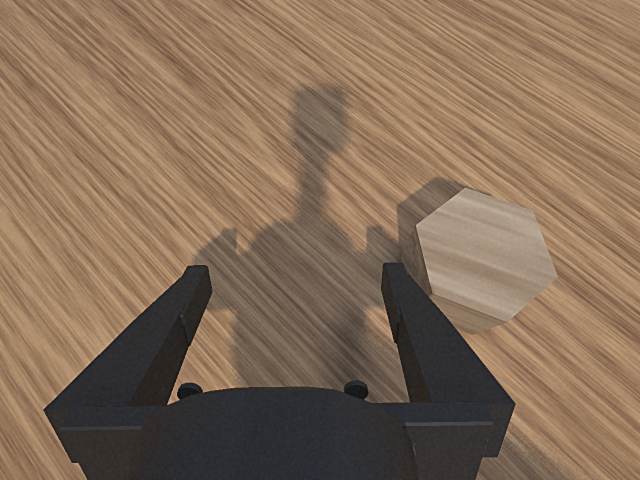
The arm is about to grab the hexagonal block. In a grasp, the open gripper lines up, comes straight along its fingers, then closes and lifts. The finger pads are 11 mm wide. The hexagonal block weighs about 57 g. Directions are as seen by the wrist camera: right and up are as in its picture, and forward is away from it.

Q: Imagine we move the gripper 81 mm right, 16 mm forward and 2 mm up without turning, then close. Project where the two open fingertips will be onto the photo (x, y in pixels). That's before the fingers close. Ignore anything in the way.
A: (403, 270) and (558, 267)

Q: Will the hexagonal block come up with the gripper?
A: Yes
